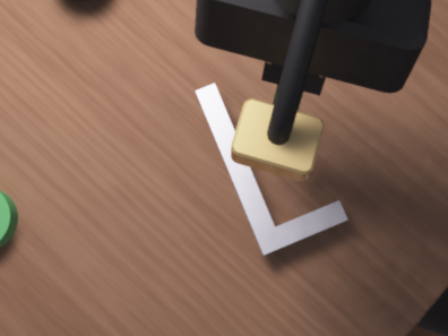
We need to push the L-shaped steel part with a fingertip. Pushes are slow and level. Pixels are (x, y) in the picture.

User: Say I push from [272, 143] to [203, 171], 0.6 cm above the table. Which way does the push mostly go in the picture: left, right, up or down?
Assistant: left

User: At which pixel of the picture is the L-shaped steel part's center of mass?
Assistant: [258, 184]

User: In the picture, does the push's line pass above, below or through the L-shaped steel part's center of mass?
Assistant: Above it

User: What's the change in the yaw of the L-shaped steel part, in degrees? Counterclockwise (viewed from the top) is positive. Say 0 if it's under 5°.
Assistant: 33
